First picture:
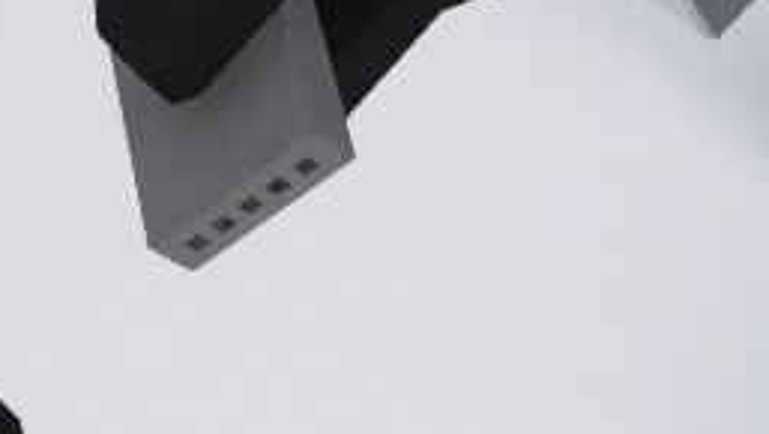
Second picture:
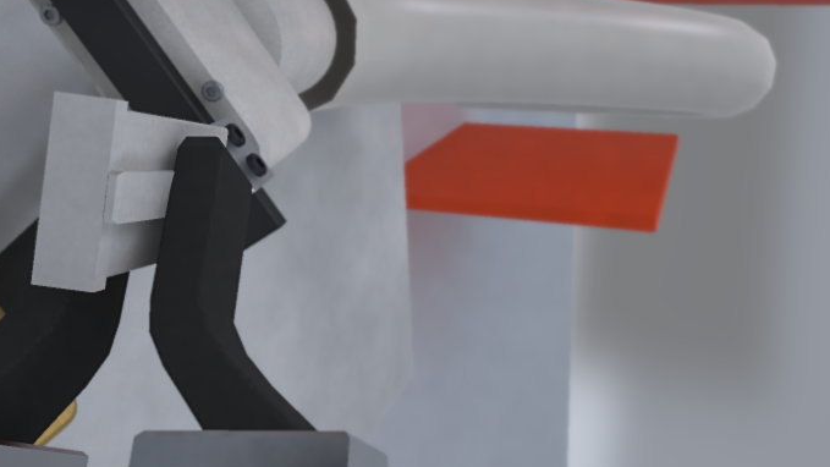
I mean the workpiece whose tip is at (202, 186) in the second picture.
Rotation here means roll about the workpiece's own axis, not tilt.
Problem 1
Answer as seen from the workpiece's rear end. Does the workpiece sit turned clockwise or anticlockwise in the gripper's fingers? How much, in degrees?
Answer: Clockwise, 7.5°
